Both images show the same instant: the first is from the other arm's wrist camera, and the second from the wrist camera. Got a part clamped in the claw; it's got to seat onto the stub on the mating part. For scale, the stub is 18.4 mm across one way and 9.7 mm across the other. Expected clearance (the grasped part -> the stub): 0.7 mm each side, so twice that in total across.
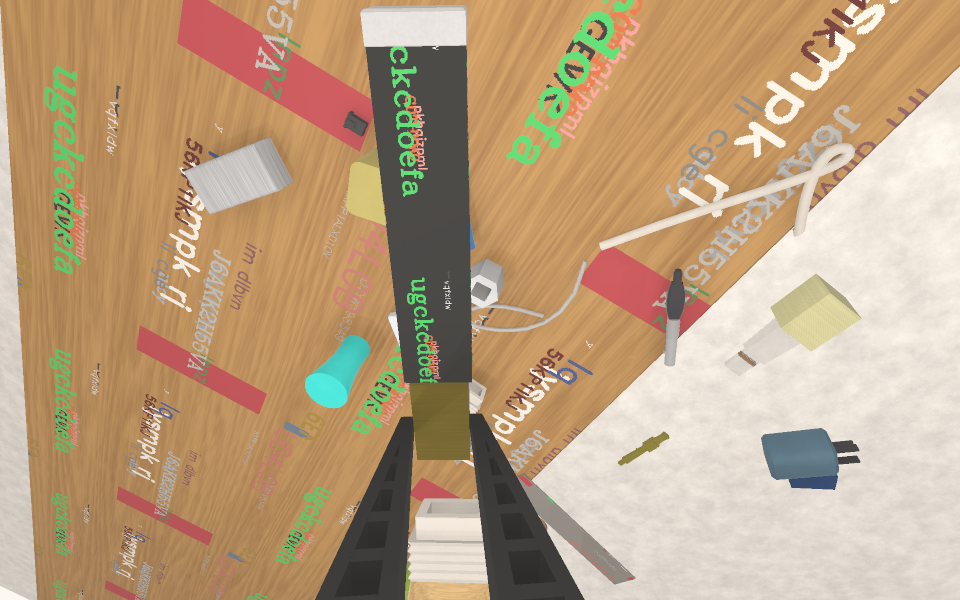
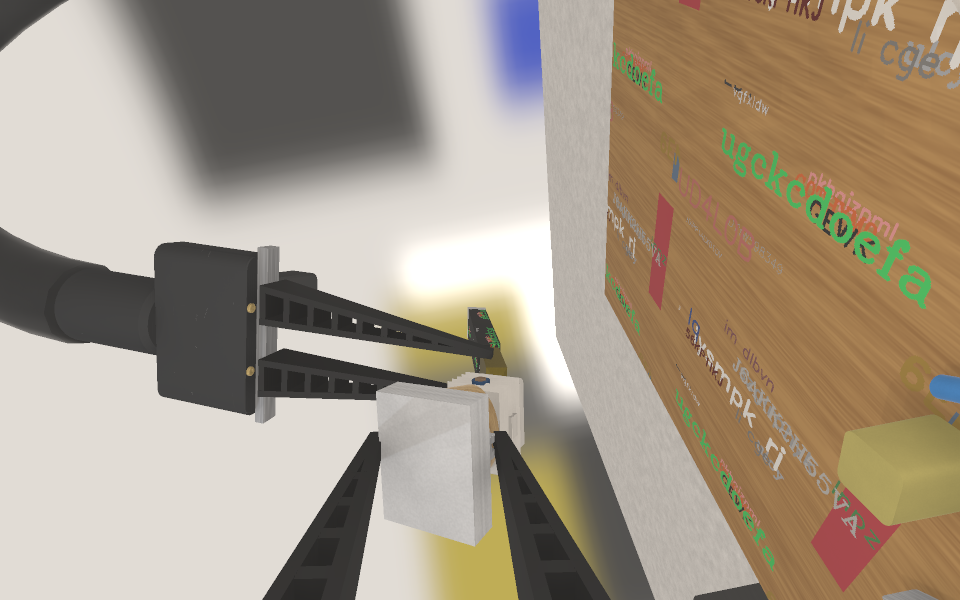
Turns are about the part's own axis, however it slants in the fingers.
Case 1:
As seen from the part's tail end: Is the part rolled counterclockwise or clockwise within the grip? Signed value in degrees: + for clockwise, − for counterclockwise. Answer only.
-4
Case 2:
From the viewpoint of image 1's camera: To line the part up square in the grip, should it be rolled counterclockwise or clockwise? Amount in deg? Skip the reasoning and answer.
counterclockwise, 4°
